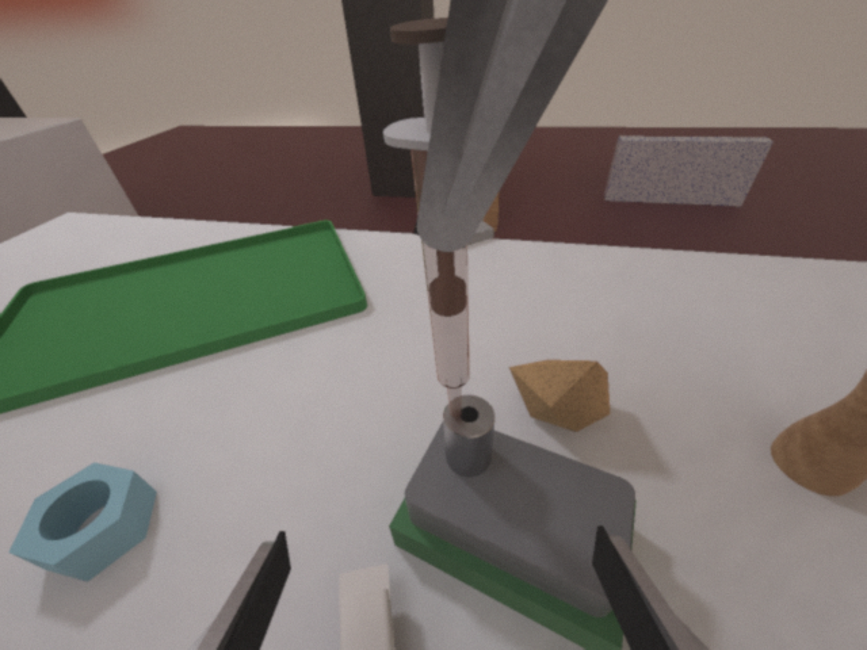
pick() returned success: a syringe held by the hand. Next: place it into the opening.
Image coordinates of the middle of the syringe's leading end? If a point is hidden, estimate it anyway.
[455, 412]
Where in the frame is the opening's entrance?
[469, 414]
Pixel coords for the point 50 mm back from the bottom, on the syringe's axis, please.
[448, 305]
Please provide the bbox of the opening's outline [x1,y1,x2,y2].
[459, 406, 479, 422]
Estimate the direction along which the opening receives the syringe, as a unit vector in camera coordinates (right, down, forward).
[0.05, 0.76, 0.65]
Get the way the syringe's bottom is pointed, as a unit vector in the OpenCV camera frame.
[0.08, 0.71, 0.70]
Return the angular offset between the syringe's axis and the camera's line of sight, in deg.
32 degrees
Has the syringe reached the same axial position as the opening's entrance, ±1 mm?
yes
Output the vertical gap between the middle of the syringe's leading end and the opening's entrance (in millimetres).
0 mm
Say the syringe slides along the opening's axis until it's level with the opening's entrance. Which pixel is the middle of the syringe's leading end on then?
[455, 413]
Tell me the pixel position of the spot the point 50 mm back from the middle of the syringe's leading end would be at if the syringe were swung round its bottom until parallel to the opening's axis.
[453, 297]
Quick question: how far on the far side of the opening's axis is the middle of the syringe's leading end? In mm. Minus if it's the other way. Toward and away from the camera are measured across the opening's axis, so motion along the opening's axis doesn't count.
0
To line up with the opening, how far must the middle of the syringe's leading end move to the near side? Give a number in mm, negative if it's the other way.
0
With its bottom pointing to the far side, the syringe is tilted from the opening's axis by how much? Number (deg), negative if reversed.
4
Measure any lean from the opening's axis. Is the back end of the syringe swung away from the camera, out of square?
No
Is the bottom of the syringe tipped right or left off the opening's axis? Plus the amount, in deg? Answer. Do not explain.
right, 1 degree
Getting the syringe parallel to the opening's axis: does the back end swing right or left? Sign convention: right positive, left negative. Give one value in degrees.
1
